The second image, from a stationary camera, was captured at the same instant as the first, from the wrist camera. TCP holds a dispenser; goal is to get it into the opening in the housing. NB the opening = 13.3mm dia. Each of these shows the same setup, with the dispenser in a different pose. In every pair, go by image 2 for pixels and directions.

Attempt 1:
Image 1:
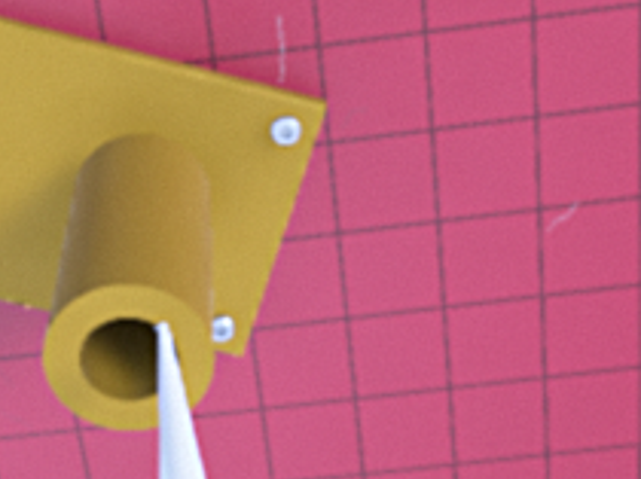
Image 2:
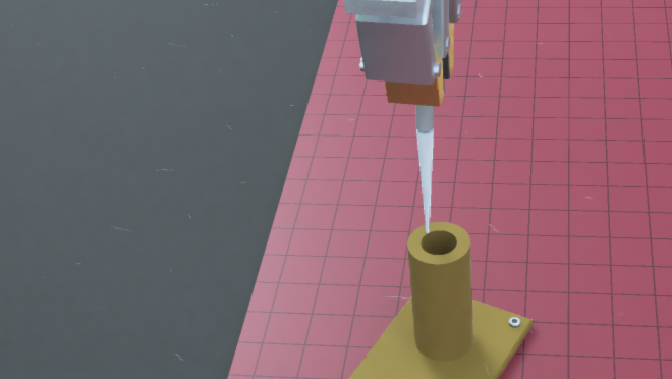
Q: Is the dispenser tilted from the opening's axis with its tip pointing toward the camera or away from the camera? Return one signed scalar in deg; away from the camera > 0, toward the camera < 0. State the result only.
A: -5

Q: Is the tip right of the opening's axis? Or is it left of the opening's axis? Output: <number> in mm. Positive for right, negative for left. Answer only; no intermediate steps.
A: -3.9
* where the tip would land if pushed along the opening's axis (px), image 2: (427, 232)
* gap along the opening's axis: 0.2 mm

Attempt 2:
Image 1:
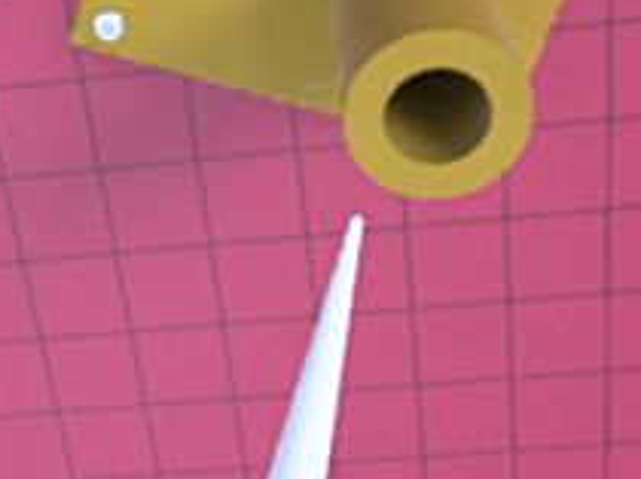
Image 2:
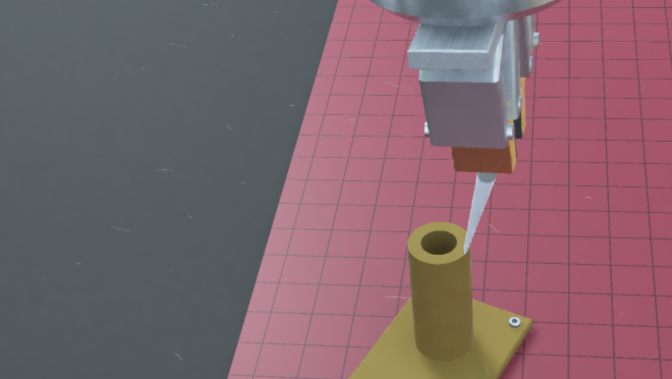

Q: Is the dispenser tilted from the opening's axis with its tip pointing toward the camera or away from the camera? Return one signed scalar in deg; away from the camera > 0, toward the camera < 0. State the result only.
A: 14

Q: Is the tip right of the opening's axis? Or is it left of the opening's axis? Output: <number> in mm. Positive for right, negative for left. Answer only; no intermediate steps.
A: 9.1
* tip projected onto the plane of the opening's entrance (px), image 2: (465, 264)
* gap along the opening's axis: 5.6 mm

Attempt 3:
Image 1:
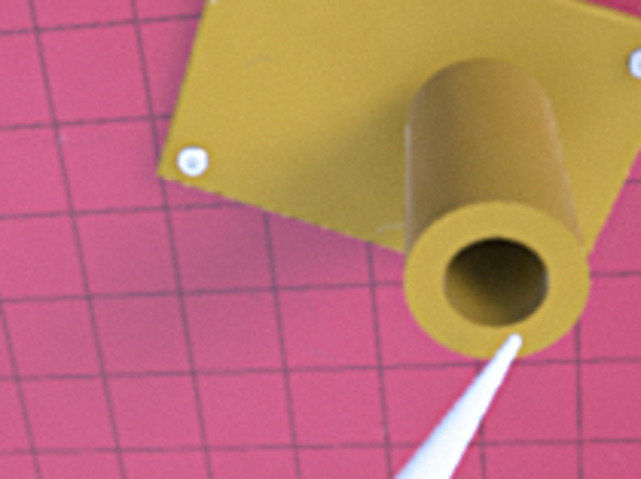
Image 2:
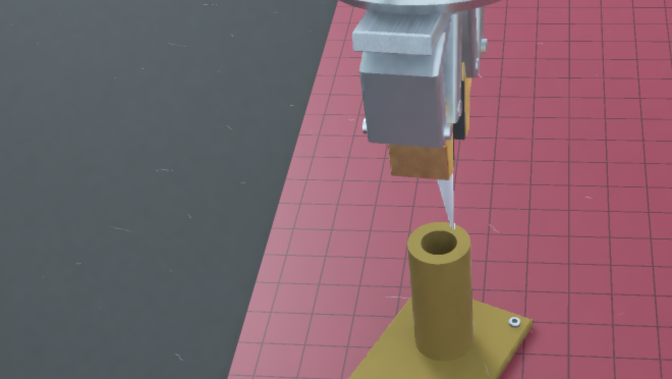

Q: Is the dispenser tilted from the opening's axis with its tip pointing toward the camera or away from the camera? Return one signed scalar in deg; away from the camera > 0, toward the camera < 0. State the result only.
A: 22

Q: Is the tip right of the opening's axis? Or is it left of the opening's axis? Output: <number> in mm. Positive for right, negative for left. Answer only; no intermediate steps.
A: 5.3
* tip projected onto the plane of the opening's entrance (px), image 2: (453, 239)
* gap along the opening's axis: 5.4 mm

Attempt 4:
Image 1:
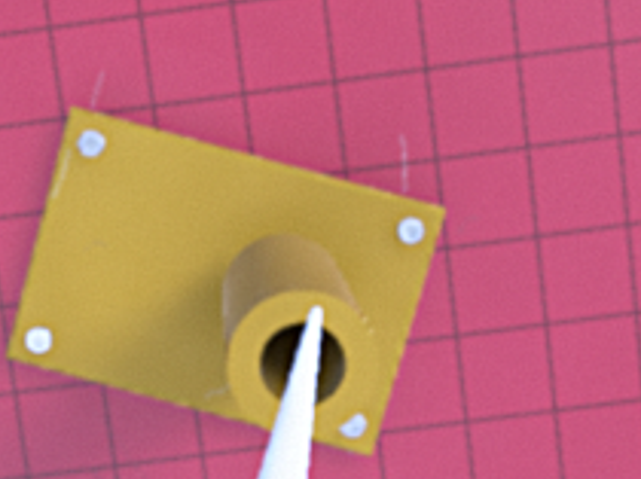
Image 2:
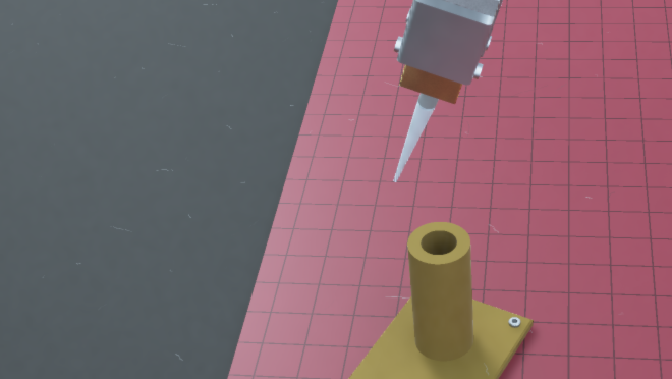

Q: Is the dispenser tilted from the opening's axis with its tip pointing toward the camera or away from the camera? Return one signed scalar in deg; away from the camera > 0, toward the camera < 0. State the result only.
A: 16

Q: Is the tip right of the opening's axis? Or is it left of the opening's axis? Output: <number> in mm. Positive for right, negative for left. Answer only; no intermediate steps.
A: -14.1
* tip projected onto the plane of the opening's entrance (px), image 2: (400, 238)
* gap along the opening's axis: 27.2 mm
